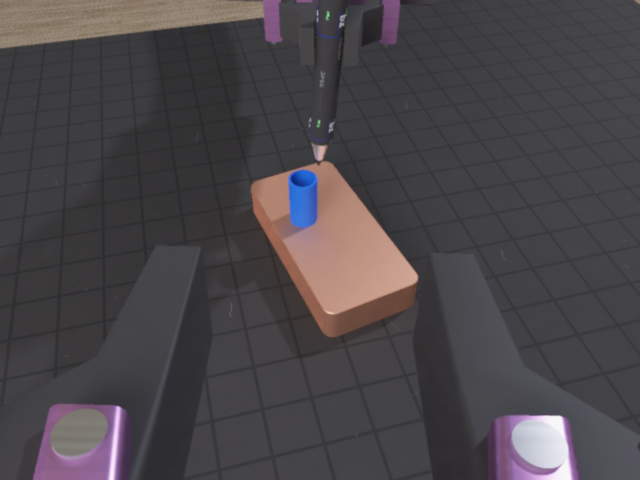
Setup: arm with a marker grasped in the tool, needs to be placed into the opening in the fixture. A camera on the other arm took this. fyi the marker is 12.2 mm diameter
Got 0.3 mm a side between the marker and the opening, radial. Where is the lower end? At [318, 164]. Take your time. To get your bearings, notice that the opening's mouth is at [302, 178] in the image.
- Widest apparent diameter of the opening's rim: 24 px
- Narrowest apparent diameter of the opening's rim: 16 px
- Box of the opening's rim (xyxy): [290, 171, 314, 186]
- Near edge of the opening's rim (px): [302, 186]
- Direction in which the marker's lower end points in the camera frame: [-0.07, 0.69, 0.72]
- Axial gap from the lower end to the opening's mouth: 12 mm
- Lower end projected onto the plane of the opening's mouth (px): [318, 182]

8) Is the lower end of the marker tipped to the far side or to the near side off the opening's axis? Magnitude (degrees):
0°

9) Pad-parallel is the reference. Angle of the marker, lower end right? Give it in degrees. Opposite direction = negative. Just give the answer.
-4

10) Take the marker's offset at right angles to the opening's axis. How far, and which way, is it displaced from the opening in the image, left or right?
8 mm right

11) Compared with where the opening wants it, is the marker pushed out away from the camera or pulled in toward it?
Pulled in

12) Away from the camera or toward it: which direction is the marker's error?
Toward the camera.
